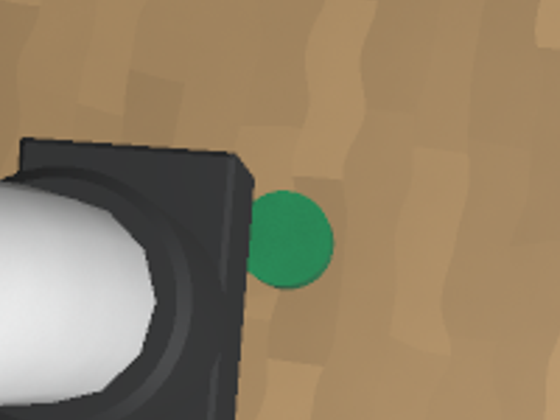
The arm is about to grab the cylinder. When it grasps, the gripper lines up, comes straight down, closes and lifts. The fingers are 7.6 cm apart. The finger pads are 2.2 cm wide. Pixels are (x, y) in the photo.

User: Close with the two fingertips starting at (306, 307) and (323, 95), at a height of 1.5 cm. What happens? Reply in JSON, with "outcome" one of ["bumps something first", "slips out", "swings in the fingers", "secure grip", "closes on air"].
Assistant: {"outcome": "secure grip"}
